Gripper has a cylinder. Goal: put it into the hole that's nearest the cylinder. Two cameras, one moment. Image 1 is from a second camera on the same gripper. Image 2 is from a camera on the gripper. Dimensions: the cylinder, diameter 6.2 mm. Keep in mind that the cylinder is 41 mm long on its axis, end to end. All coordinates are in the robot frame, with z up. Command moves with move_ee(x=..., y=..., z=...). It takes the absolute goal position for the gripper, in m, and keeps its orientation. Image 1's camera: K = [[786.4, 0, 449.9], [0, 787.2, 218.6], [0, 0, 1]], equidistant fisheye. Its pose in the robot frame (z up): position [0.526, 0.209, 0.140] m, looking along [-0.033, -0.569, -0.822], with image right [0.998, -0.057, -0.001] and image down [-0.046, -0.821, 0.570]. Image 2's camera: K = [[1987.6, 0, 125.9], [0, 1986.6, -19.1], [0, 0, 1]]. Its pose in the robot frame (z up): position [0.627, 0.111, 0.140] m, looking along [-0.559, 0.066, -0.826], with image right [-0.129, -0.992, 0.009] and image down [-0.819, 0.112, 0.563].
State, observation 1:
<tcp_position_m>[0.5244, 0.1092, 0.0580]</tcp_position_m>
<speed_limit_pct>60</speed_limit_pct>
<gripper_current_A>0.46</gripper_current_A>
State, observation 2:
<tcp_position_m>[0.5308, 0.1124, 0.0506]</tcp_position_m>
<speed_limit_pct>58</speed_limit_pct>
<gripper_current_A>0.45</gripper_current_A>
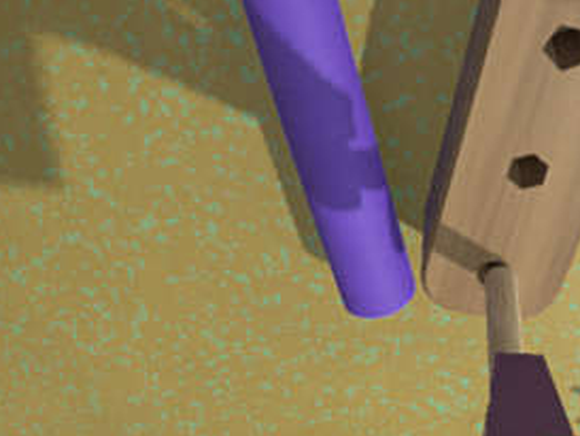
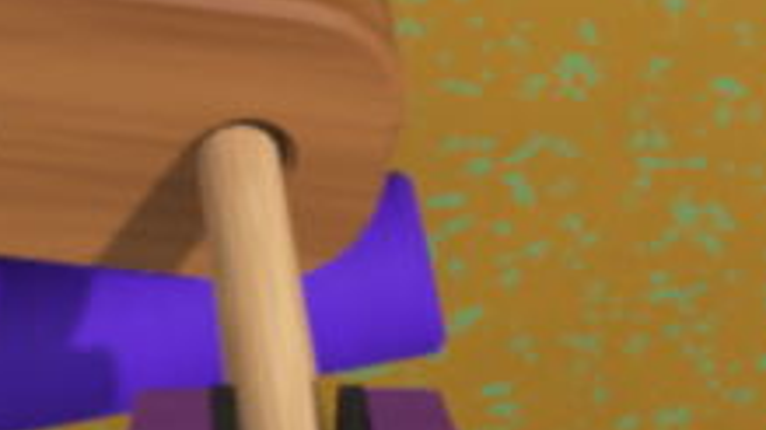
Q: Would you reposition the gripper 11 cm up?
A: move_ee(x=0.5308, y=0.1124, z=0.1606)
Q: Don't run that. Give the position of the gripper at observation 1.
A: [0.5244, 0.1092, 0.0580]
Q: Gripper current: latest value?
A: 0.45 A
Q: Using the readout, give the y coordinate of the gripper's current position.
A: 0.1124
